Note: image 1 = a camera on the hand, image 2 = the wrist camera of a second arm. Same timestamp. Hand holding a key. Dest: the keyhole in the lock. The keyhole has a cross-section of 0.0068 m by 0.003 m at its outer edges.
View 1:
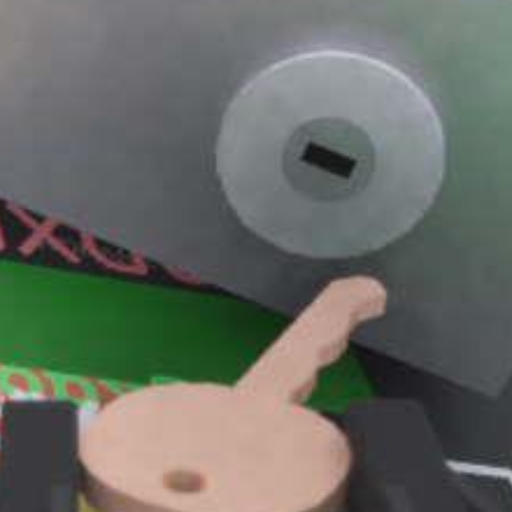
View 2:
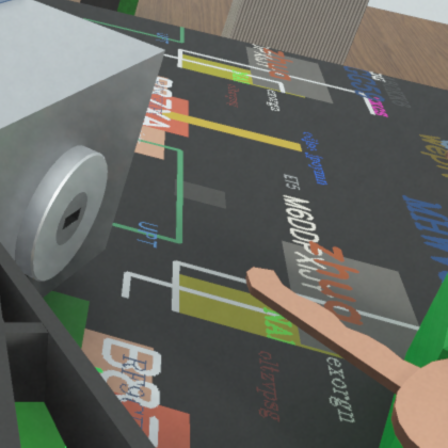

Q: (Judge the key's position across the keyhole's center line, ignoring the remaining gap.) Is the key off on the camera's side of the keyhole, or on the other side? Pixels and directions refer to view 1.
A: the camera's side
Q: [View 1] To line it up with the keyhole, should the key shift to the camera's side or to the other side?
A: the other side
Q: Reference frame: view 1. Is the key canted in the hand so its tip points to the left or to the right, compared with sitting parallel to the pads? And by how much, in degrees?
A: 27° right
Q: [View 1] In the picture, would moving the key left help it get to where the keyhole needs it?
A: Yes
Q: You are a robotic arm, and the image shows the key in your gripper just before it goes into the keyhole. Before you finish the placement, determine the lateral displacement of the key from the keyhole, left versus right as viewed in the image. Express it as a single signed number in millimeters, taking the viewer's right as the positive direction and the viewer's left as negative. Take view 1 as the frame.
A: +6 mm
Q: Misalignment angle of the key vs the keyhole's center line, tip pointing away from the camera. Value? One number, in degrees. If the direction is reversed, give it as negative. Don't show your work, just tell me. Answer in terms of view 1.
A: 7
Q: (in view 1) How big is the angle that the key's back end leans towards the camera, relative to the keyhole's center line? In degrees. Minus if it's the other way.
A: 7
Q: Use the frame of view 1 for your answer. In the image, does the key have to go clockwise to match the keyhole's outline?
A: Yes.
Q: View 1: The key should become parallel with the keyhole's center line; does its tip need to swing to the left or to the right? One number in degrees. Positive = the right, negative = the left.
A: -16
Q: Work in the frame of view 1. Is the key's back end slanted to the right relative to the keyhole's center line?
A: no
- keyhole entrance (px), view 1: (328, 160)
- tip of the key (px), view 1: (366, 287)
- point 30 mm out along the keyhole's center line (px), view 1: (315, 273)
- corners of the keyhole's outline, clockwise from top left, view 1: (309, 140), (357, 160), (347, 179), (299, 160)
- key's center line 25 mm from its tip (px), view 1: (289, 376)
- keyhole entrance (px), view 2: (71, 218)
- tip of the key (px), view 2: (249, 273)
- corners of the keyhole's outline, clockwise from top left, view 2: (65, 217), (81, 207), (77, 219), (61, 230)
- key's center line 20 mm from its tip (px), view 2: (340, 334)
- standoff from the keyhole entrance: 36 mm
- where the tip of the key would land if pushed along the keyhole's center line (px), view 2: (86, 195)
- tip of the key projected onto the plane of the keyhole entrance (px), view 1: (375, 149)
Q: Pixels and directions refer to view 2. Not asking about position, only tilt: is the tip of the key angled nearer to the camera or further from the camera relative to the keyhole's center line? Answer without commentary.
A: further
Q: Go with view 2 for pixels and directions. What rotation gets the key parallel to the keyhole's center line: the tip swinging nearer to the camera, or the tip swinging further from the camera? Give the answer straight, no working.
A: nearer
